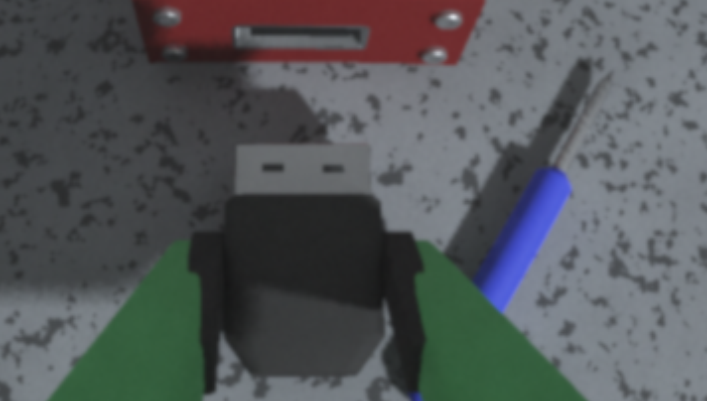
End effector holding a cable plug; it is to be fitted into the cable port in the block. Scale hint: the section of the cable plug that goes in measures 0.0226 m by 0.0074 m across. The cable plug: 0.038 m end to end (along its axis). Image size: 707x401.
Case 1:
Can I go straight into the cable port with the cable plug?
Yes. It's lined up and straight, so guide it straight in.
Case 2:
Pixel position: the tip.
[302, 150]
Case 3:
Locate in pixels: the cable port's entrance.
[300, 37]
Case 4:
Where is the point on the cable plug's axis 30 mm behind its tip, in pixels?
[304, 324]
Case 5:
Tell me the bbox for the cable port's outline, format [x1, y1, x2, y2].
[236, 27, 365, 47]
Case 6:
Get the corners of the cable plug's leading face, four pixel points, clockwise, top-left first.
[235, 143], [370, 143], [365, 158], [236, 158]
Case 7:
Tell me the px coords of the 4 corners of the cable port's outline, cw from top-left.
[236, 27], [365, 28], [361, 47], [237, 46]
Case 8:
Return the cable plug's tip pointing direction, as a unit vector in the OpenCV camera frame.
[0.00, -0.97, 0.23]
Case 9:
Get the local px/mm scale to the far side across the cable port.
2.5
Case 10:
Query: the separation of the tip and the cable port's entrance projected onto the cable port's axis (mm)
21.9 mm
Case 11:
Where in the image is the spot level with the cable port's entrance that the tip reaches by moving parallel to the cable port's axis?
[300, 37]
